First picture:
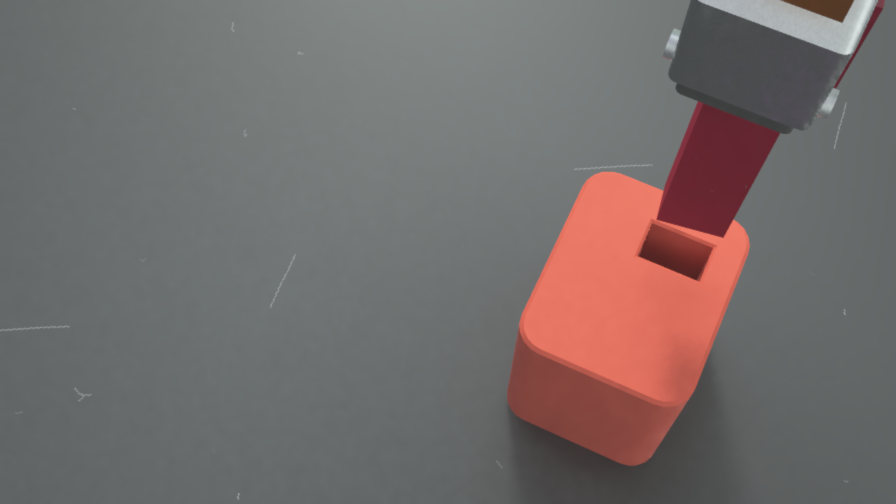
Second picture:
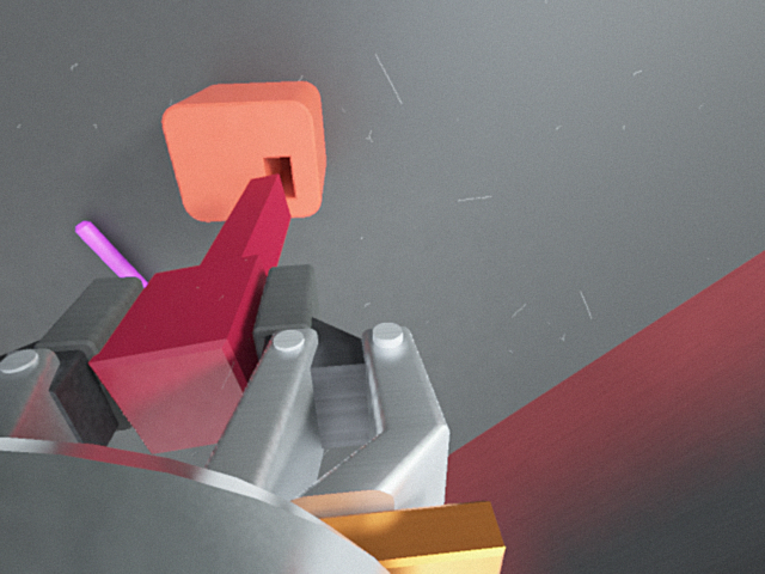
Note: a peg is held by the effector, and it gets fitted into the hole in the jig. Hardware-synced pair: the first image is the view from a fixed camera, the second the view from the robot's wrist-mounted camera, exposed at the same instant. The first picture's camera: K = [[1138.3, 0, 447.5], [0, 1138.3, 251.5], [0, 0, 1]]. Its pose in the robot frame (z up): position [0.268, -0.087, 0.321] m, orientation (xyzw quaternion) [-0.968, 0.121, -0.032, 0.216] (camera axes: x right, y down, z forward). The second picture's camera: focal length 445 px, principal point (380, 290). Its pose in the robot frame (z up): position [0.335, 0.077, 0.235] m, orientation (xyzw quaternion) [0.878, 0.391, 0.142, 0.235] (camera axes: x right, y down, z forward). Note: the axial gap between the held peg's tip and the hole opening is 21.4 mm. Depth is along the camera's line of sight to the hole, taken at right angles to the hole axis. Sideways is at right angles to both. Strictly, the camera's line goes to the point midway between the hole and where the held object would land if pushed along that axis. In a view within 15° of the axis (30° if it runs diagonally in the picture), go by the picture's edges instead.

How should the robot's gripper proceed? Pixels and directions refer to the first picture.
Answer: Roll the peg 8° clockwise, as seen from its rear end. Then guide it straight in.

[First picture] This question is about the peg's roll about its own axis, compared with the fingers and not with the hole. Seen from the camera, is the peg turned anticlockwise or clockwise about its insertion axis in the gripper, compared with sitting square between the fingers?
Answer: Anticlockwise

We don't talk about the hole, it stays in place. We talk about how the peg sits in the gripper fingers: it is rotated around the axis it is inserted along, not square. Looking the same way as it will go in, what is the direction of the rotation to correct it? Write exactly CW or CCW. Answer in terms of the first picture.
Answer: CW

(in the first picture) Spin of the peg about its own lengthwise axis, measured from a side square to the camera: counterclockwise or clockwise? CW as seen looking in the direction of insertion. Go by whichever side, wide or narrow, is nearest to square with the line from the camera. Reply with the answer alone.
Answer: counterclockwise
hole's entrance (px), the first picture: (676, 250)
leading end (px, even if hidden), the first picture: (693, 212)
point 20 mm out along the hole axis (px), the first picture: (691, 215)
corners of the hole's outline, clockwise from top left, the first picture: (652, 221), (713, 246), (700, 280), (637, 255)
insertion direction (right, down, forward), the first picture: [-0.01, 0.43, 0.90]
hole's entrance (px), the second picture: (279, 178)
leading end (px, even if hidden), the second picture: (272, 197)
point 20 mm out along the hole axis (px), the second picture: (272, 195)
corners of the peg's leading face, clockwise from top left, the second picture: (254, 180), (277, 175), (288, 213), (267, 217)
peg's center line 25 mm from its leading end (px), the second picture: (260, 225)
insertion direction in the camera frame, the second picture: [-0.07, -0.52, 0.85]
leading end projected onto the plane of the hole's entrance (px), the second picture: (279, 178)
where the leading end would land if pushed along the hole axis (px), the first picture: (676, 250)

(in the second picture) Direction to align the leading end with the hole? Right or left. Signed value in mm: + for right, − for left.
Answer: 0

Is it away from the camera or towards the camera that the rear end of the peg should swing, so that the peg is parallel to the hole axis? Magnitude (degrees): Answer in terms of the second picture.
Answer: 1° towards
